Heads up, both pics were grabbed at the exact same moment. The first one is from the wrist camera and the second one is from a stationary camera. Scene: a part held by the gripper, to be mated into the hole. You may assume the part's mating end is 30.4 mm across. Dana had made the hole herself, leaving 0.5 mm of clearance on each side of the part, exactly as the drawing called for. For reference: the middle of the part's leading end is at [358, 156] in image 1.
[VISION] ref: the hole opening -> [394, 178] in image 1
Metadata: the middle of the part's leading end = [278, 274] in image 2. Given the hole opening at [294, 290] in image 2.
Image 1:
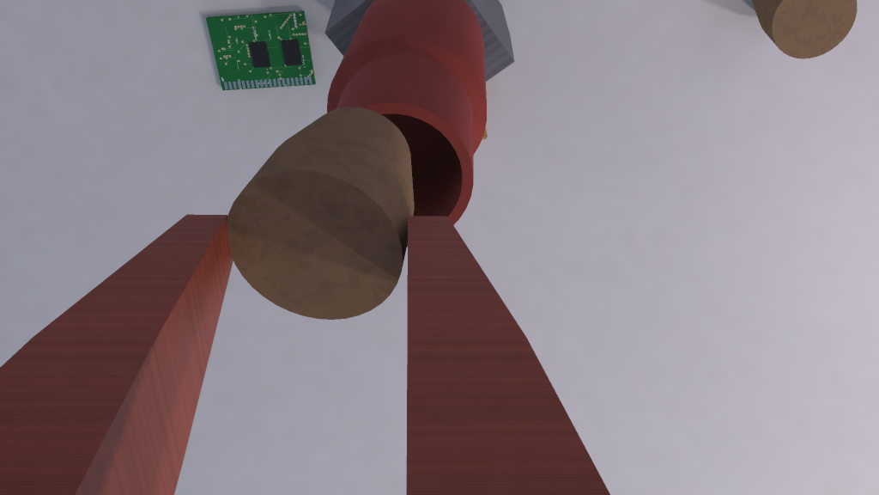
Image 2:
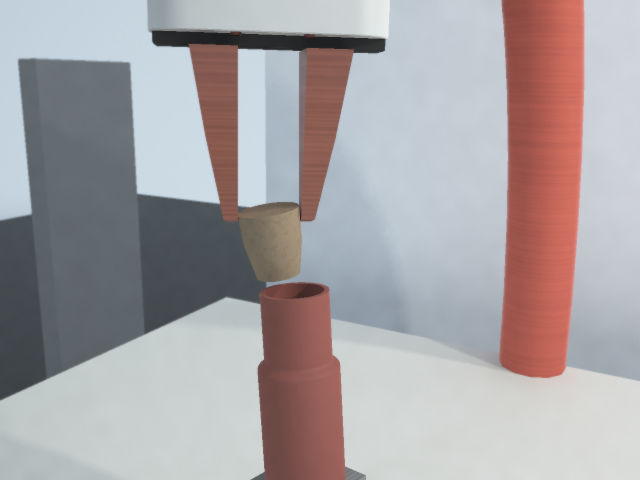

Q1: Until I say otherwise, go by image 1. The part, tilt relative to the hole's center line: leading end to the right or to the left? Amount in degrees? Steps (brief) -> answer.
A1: Leading end at [358, 156]
30 mm back along its center line: [321, 232]
If it were straight, that would be at [337, 222]
The difference has a component of 13.6 px to the left
At about 5.52 px/mm, that's 13.6 / 5.52 = 2.5 mm
Its back end leans asin(2.5 / 30) = 5° that way, so its leading end points to the right
Answer: right, 5 deg
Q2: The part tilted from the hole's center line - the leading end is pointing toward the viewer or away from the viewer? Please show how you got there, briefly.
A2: If it were straight, the part would be seen about 25° from end-on
It's seen about 31° from end-on
Its back end leans 31 - 25 = 6° away from the viewer, so its leading end points toward the viewer
Answer: toward
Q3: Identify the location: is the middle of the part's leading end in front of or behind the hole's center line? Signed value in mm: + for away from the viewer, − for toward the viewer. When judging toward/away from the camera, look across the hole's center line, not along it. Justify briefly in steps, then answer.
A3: Image 1: leading end at [358, 156], hole at [394, 178]
Image 2: leading end at [278, 274], hole at [294, 290]
Let g be the gap along the axis, d the offset away from image 1's camera, and s the offset to the right in image 1
s ≈ -8.9 mm
In image 1 it looks -3.2 mm out along the axis: 0.43 g + 0.9 d + 0.05 s = -3.2
In image 2 it looks 9.2 mm out along the axis: 0.97 g - 0.25 d - 0.04 s = 9.2
Solving: g = 7.4 mm, d = -6.6 mm
Answer: -6.6
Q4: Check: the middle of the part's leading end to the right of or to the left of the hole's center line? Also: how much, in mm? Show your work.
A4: Leading end at [358, 156], hole at [394, 178]
Gap along the axis ≈ 7.4 mm
Pushed straight in, it lands at [362, 142]
Its miss has a component of 39.3 px to the left
Scale that way ≈ 4.44 px/mm
Offset = 39.3 / 4.44 = 8.9 mm
Answer: left, 8.9 mm
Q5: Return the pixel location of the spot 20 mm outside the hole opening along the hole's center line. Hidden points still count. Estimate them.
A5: [385, 220]
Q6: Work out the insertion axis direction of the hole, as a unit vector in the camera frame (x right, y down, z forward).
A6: [0.03, -0.50, 0.86]
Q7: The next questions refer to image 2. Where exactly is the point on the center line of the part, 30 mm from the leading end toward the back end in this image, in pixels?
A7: [269, 219]
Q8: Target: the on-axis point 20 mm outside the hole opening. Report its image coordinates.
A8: [292, 253]
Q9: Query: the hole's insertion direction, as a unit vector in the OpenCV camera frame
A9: [0.05, 0.98, 0.18]
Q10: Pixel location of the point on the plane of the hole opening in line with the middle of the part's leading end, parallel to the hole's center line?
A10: [279, 287]
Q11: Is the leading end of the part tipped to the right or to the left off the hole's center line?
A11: right
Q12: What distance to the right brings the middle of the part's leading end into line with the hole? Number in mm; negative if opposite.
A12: 7.7
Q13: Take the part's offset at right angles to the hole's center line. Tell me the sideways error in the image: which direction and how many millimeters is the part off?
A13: Left, 7.7 mm
